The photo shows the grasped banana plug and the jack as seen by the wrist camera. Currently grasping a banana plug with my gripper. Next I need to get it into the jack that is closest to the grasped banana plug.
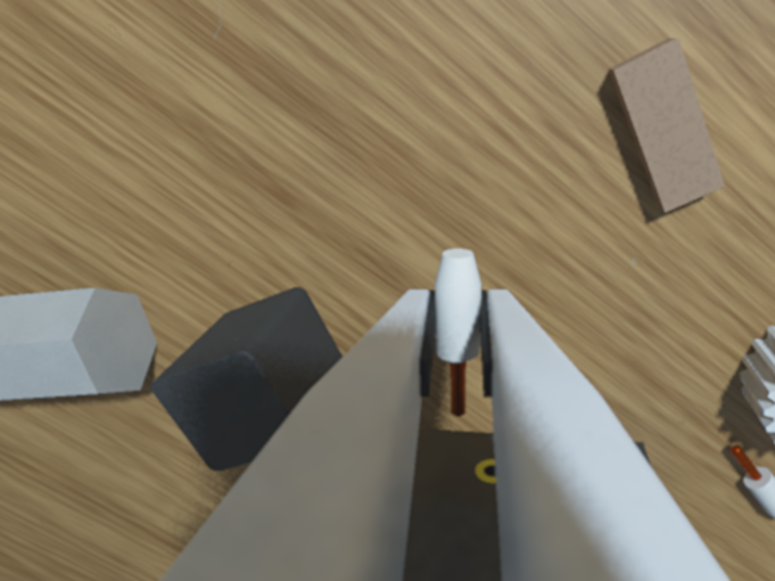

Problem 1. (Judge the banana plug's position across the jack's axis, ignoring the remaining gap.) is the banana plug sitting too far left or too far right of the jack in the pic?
too far left

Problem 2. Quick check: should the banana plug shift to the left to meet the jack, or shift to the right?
It should shift to the right.

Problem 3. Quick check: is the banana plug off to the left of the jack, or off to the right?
It's off to the left.

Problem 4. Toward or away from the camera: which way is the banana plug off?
Away from the camera

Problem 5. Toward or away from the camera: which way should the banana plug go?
Toward the camera
